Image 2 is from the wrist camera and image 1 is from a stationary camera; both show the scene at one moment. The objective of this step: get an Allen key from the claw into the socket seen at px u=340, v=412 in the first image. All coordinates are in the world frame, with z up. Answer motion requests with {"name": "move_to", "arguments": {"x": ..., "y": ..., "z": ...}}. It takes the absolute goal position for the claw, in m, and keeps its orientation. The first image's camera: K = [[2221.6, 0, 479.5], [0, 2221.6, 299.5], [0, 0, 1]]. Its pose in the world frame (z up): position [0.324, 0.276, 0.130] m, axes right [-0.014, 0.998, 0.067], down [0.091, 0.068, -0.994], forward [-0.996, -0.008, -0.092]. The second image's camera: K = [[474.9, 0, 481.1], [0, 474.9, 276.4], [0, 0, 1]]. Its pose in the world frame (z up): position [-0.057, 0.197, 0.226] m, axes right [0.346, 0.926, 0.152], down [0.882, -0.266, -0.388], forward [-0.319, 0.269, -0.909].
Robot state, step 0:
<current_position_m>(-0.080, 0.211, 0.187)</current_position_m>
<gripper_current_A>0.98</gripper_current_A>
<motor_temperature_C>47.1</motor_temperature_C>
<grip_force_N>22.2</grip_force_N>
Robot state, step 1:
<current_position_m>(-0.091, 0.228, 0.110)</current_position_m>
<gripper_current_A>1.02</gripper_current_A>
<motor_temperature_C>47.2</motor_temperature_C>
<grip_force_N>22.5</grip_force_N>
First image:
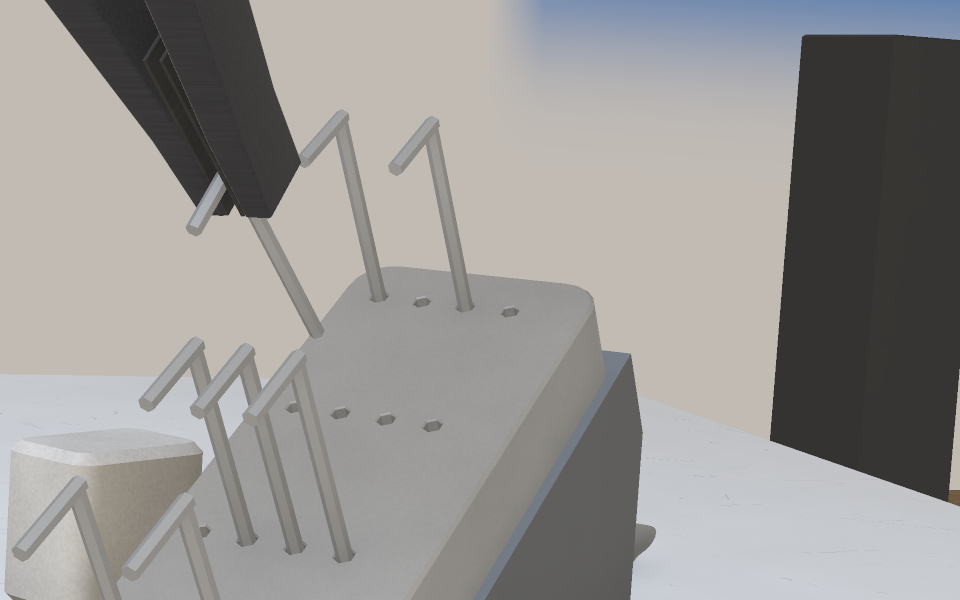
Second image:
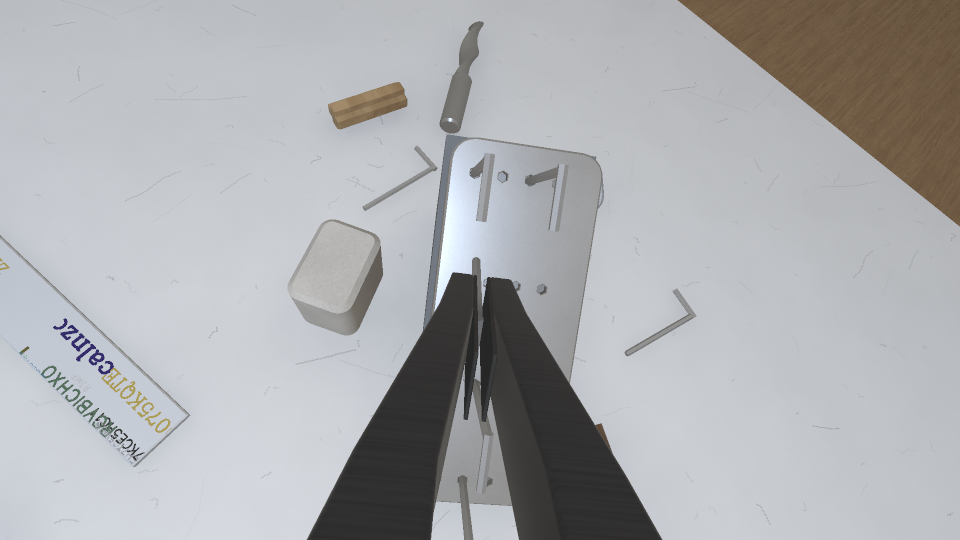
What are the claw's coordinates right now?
(-0.091, 0.228, 0.110)
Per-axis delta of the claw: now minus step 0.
(-0.011, 0.017, -0.077)
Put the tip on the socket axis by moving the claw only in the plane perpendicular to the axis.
{"name": "move_to", "arguments": {"x": -0.081, "y": 0.231, "z": 0.105}}
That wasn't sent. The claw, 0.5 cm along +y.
{"name": "move_to", "arguments": {"x": -0.091, "y": 0.233, "z": 0.110}}
